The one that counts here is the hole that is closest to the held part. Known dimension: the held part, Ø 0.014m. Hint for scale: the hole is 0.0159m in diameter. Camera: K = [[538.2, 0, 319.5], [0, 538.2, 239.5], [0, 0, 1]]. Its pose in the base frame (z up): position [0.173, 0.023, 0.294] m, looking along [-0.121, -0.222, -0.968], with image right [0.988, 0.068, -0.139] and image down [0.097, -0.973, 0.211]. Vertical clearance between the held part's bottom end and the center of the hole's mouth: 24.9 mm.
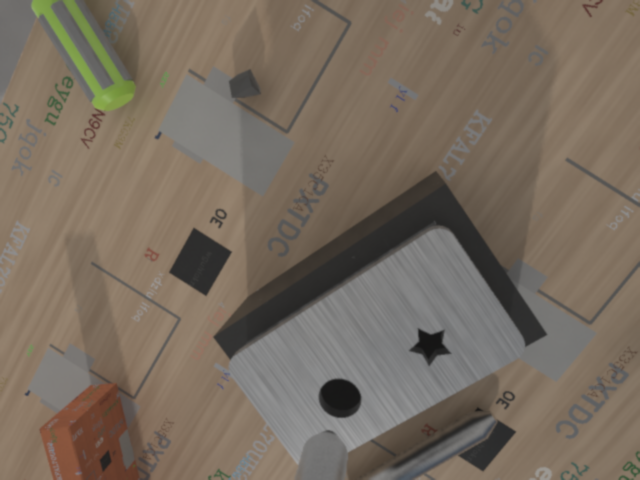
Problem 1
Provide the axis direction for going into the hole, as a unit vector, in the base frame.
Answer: [0.00, 0.00, -1.00]

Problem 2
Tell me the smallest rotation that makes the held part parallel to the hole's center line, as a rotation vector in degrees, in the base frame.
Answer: [0, 0, 0]

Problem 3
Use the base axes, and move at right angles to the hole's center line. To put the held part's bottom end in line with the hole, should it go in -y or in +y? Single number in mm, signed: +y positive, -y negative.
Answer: 1

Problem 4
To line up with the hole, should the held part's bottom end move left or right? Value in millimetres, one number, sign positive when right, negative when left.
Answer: 1

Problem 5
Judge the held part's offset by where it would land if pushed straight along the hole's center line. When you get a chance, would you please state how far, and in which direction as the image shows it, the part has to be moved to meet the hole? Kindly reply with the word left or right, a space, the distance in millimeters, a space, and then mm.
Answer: right 1 mm

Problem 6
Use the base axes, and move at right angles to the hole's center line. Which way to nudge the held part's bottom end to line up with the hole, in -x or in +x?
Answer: +x

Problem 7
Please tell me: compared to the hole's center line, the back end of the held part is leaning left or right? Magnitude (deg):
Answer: 0°

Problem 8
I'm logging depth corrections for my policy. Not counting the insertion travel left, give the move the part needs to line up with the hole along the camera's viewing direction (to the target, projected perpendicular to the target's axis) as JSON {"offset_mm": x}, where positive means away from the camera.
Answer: {"offset_mm": -1}

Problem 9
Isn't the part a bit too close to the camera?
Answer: No
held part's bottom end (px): (328, 438)
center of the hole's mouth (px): (339, 398)
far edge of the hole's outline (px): (335, 417)
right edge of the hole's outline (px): (361, 403)
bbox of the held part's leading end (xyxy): [319, 430, 338, 447]
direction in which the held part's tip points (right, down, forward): [0.14, -0.21, 0.97]
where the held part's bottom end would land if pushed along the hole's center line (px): (337, 399)
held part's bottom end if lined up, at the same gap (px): (331, 437)
